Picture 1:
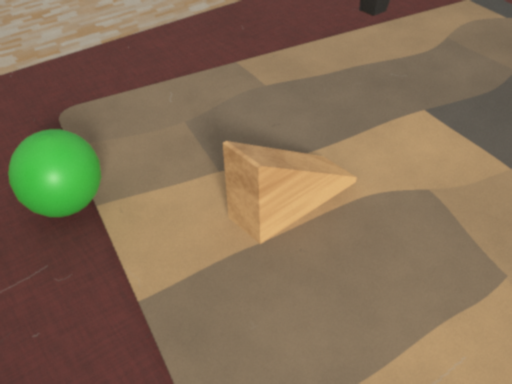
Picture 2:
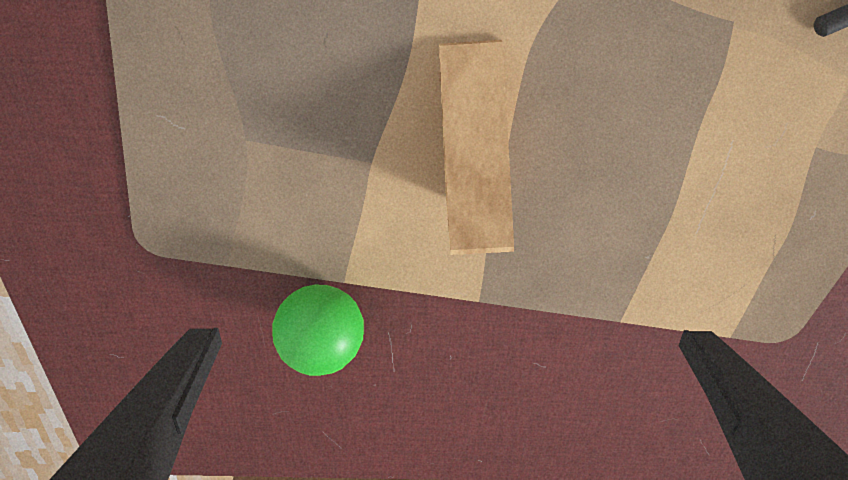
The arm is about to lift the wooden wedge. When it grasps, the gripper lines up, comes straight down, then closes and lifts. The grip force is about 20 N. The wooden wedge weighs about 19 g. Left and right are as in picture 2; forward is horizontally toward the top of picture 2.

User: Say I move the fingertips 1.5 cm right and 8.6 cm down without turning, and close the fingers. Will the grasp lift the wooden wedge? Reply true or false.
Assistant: true
